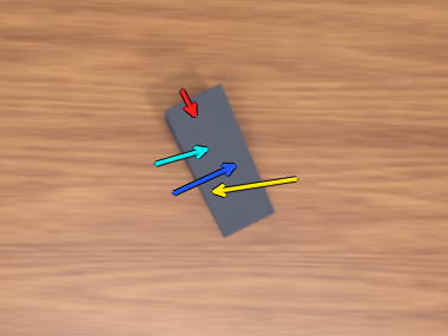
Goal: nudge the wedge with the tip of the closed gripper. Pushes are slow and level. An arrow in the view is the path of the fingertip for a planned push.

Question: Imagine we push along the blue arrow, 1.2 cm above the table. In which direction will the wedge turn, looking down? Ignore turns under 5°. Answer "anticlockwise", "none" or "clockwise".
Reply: anticlockwise

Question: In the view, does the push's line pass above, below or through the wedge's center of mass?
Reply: Below it

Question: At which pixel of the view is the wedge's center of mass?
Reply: [212, 147]

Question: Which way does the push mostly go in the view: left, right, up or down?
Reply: right
